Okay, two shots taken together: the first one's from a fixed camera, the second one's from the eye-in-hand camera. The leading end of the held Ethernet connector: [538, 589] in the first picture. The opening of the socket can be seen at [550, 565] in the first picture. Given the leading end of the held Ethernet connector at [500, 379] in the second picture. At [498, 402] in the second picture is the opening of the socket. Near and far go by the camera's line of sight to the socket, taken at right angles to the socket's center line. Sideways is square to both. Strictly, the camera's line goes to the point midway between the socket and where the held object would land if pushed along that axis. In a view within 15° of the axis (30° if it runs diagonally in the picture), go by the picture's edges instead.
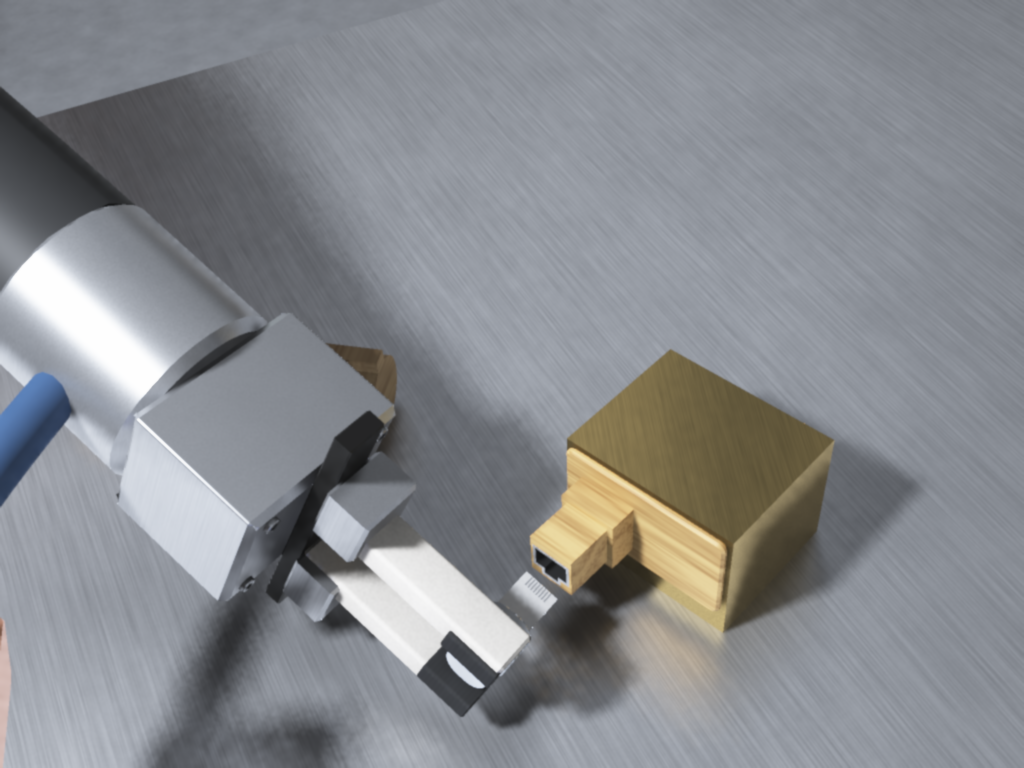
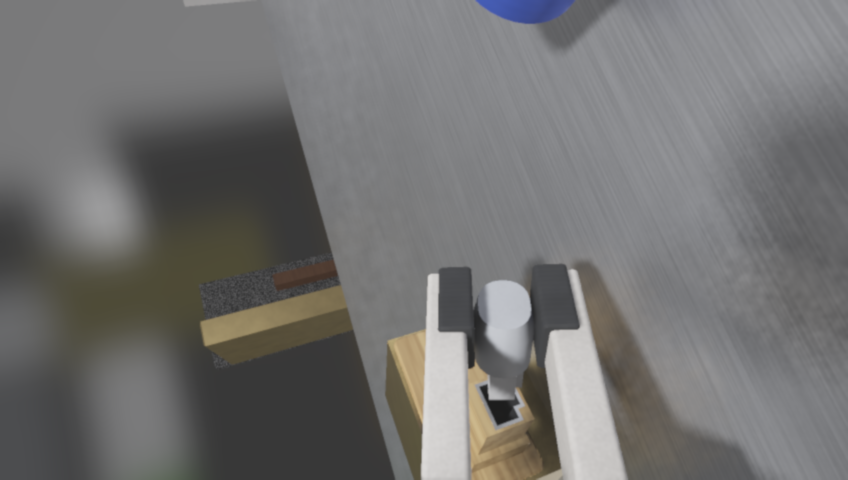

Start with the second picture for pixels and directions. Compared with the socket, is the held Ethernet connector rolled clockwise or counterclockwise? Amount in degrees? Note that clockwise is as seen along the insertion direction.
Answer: 23° clockwise
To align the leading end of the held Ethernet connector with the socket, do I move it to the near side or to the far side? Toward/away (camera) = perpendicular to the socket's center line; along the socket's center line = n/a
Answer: near side
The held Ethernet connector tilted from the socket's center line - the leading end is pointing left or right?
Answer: right
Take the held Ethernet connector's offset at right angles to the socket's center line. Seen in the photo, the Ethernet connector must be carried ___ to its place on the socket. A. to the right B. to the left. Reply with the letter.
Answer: A
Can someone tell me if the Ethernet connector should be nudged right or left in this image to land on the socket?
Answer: It should be nudged right.
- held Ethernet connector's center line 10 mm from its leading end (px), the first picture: [518, 612]
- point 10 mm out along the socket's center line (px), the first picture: [527, 587]
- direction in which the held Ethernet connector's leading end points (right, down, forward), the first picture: [0.57, -0.51, 0.64]
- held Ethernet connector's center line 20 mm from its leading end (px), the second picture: [502, 338]
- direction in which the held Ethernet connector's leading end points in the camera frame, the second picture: [0.08, 0.70, 0.71]
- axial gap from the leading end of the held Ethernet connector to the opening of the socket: 8.6 mm
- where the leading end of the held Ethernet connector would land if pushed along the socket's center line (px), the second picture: [494, 392]
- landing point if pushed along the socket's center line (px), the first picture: [558, 571]
